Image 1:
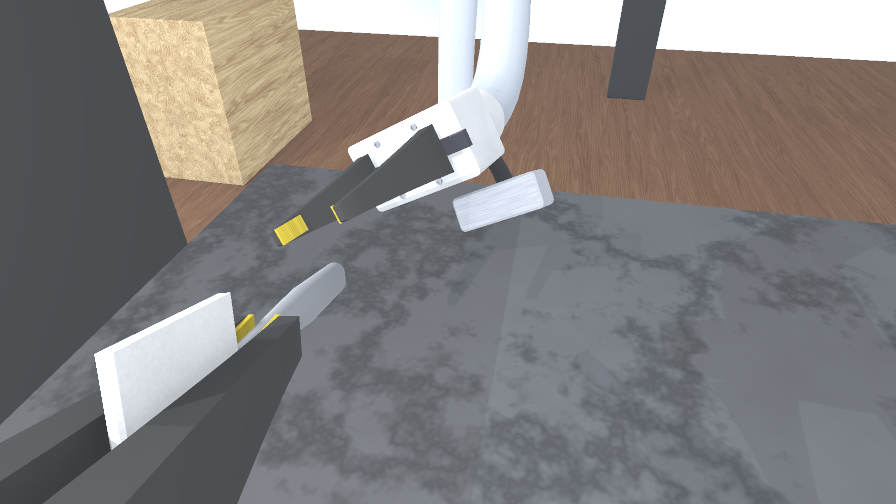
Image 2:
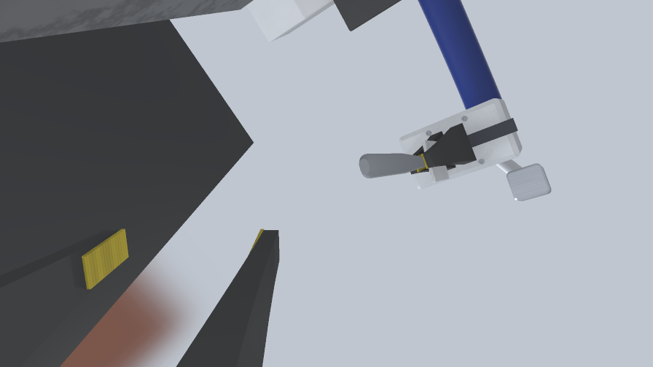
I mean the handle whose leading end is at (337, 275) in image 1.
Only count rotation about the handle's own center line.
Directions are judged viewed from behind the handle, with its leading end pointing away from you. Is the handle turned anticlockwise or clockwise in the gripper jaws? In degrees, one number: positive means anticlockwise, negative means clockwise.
4.6
